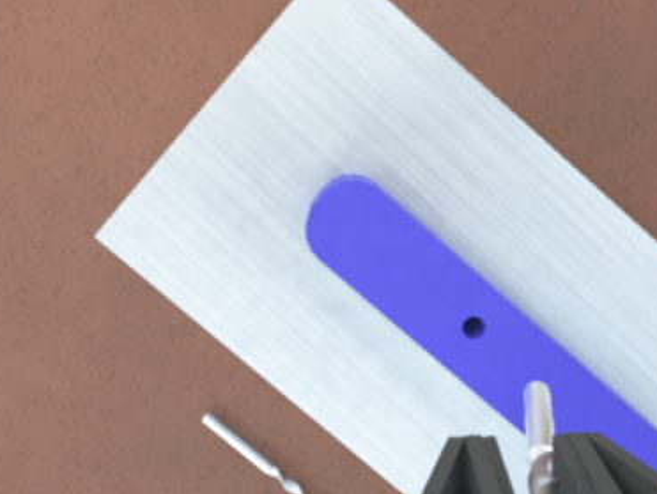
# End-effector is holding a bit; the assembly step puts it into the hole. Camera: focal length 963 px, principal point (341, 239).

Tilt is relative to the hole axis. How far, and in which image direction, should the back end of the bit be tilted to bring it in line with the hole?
10.3° to the right
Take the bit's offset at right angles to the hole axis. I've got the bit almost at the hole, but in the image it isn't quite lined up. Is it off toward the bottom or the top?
top
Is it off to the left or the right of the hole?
right
